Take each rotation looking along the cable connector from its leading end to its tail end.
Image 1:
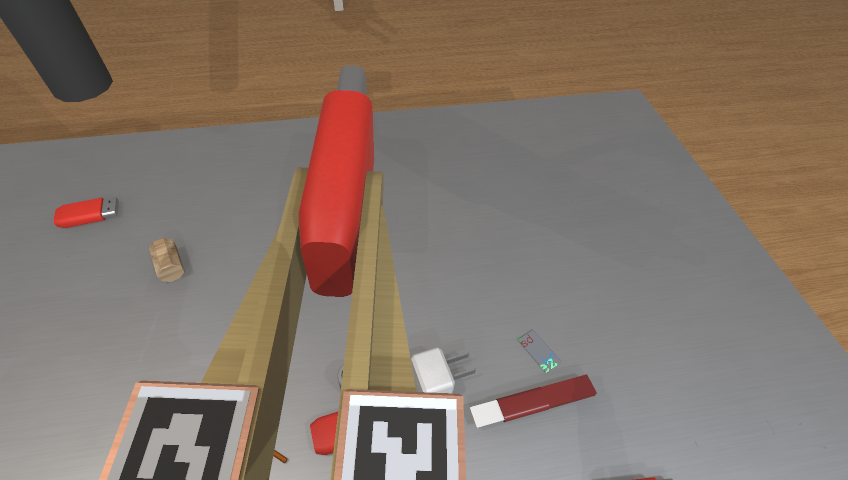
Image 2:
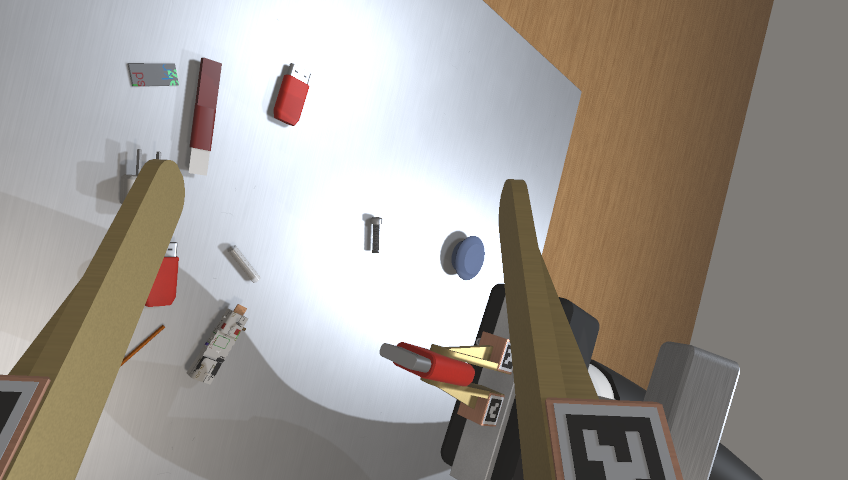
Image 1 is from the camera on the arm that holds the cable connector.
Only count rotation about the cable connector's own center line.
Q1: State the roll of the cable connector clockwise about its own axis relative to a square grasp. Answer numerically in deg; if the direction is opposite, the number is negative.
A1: 1
